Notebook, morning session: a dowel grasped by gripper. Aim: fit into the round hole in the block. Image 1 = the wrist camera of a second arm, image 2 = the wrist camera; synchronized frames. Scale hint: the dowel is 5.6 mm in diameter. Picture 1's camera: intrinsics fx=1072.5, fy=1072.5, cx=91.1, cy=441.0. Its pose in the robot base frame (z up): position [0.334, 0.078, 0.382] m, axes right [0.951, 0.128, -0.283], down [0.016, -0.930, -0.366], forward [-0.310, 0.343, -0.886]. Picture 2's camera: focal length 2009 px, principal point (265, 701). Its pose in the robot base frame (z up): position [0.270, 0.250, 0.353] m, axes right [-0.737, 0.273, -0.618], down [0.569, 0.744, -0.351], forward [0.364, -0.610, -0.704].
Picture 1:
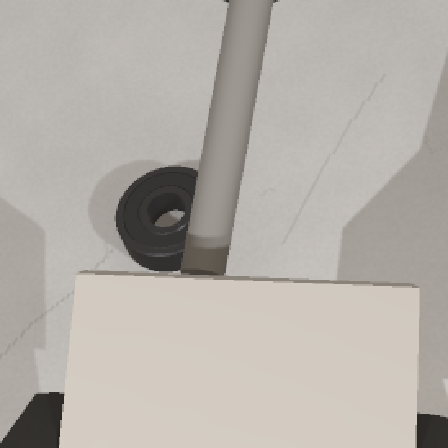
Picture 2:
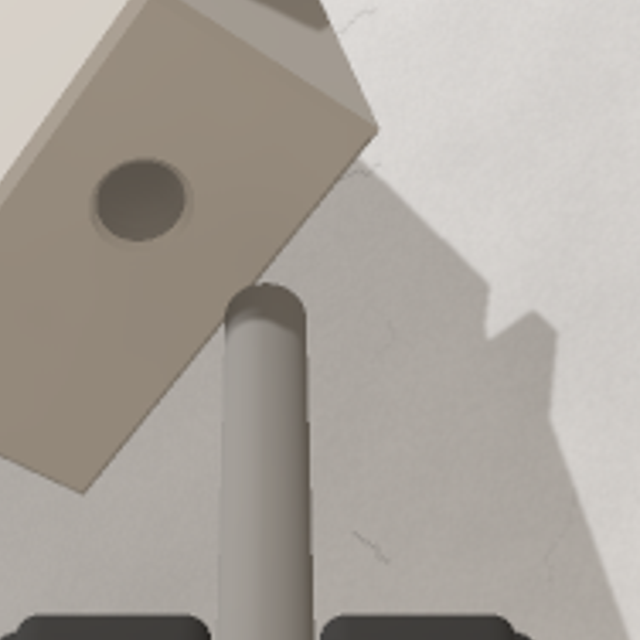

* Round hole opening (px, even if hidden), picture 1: (198, 301)
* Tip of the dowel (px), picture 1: (202, 274)
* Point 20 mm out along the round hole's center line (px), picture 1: (210, 146)
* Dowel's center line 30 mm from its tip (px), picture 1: (242, 47)
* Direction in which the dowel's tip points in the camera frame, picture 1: [-0.18, 0.98, -0.06]
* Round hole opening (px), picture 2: (142, 206)
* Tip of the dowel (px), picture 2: (265, 318)
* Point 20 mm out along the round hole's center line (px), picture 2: (189, 372)
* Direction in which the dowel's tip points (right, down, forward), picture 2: [0.00, -0.70, 0.72]
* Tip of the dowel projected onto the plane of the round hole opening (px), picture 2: (246, 262)
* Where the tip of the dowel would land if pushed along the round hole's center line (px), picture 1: (198, 327)

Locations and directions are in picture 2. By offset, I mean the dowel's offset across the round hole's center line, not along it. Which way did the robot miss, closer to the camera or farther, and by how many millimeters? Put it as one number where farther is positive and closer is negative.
+7.0 mm

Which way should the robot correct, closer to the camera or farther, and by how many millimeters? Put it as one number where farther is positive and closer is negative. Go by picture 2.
-7.0 mm

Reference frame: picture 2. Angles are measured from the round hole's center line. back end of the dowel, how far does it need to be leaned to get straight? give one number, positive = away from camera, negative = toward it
+3°

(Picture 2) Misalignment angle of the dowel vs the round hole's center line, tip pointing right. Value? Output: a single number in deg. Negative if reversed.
10

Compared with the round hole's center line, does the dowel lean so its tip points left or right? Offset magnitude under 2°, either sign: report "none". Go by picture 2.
Right

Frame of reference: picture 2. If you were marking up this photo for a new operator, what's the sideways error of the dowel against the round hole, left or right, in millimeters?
Right, 5.8 mm

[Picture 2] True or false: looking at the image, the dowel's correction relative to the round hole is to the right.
False

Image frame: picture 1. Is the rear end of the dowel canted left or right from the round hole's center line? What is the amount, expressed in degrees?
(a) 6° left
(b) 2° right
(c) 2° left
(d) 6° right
d

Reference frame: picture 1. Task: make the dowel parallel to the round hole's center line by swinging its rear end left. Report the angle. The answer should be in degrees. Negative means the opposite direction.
6
